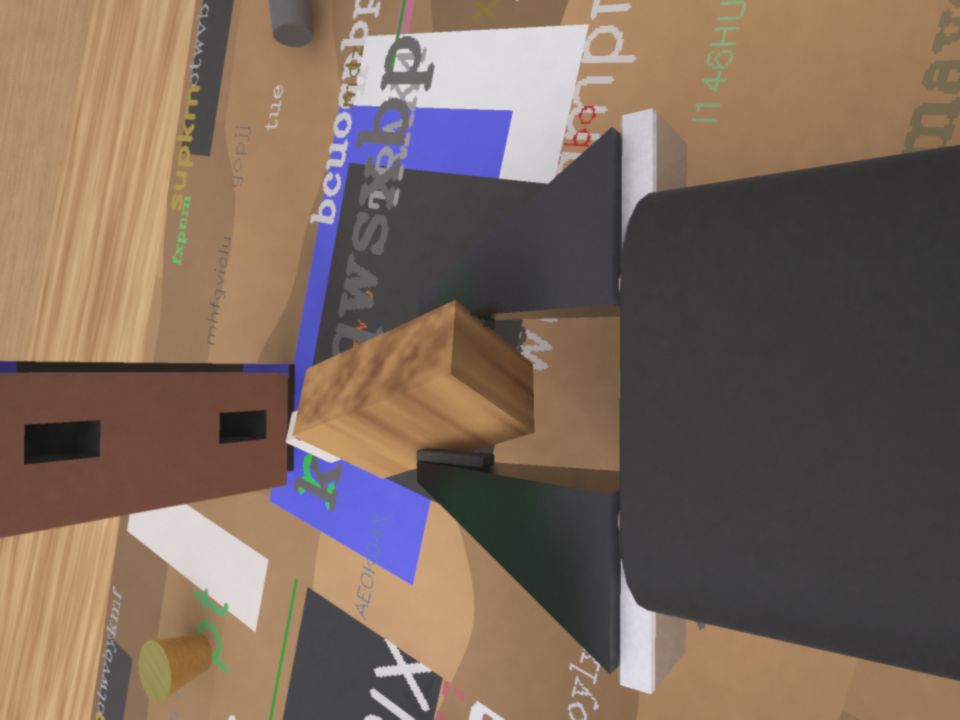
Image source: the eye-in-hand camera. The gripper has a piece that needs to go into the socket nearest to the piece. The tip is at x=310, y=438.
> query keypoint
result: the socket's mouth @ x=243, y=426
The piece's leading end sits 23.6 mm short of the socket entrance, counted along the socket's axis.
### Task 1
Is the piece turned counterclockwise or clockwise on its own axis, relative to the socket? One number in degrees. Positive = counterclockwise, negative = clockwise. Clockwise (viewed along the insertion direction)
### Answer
-28
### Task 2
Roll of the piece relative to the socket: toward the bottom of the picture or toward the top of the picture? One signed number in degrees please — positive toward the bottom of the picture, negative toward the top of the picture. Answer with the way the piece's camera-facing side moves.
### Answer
-28
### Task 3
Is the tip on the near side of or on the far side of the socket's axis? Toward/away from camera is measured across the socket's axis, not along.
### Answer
Far side
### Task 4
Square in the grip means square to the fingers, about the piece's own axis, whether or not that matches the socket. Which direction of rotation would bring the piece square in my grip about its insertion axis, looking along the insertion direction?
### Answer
Counterclockwise
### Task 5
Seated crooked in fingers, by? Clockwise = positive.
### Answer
+28°
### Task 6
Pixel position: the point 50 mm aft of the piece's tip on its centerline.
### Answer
x=474, y=376
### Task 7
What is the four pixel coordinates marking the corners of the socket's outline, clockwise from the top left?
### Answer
x=219, y=412, x=266, y=409, x=266, y=439, x=219, y=444
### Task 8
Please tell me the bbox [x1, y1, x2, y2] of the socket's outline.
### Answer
[219, 409, 266, 444]
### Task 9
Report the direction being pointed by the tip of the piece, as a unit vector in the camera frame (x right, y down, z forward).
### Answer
[-0.80, 0.31, 0.51]
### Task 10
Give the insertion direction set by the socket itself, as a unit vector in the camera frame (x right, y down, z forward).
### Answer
[-0.83, 0.00, 0.56]
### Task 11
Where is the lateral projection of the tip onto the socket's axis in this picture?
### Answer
x=304, y=432
